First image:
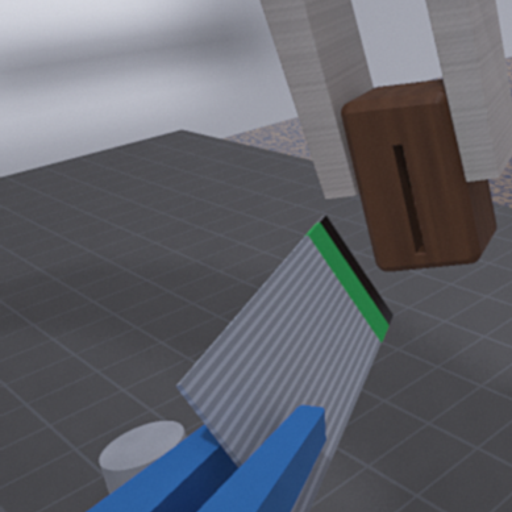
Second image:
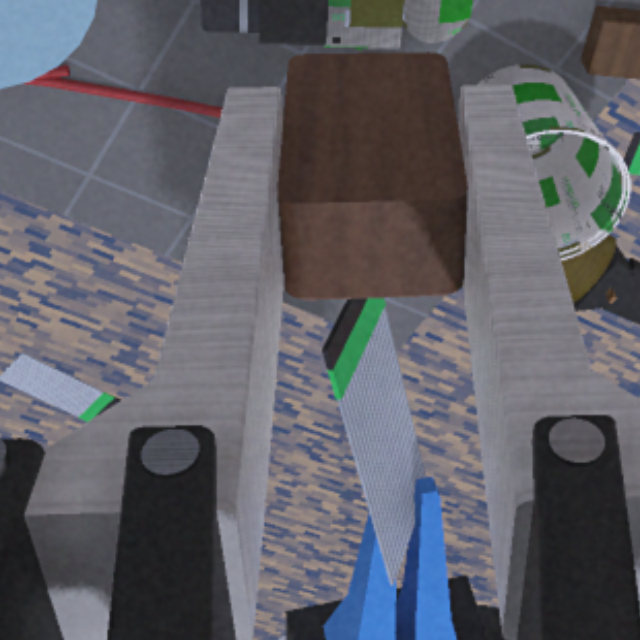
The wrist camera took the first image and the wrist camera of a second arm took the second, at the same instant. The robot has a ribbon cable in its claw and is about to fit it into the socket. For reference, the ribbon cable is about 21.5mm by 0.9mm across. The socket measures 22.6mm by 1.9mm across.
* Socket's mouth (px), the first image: [408, 200]
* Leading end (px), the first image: [358, 267]
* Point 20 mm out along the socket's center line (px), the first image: [369, 241]
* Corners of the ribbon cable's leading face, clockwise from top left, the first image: [321, 216], [326, 214], [393, 315], [388, 317]
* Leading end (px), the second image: [349, 300]
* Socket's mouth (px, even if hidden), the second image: [367, 209]
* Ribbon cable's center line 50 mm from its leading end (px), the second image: [406, 518]
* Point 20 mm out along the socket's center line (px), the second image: [368, 318]
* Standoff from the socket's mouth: 20.2 mm
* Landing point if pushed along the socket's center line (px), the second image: [345, 191]
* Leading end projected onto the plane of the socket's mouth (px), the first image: [399, 222]

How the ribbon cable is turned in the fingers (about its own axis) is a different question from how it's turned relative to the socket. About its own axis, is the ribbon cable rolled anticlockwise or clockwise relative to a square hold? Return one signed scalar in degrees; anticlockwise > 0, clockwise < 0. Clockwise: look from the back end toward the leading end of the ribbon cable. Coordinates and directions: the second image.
32

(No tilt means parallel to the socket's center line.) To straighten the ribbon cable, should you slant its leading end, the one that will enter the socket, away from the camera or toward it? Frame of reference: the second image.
toward

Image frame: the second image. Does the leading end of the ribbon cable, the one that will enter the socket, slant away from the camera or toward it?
away

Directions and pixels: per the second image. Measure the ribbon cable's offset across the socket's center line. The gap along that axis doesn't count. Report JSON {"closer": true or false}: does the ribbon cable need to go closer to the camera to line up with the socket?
{"closer": true}

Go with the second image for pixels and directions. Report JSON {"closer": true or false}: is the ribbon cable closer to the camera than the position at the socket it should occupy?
{"closer": false}

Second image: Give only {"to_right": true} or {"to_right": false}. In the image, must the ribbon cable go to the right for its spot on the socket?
{"to_right": true}

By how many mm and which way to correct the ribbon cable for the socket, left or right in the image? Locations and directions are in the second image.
2.9 mm right

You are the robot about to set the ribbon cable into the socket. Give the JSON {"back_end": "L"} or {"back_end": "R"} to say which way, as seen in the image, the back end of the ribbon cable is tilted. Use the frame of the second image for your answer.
{"back_end": "R"}

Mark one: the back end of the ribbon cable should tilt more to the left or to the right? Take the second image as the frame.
left

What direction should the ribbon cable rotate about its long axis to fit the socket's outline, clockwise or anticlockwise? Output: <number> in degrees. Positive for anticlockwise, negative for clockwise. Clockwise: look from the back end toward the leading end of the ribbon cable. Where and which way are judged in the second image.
-20

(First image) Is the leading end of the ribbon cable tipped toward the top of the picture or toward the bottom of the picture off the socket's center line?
Down

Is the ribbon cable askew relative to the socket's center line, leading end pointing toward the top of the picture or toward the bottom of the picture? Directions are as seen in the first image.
Down
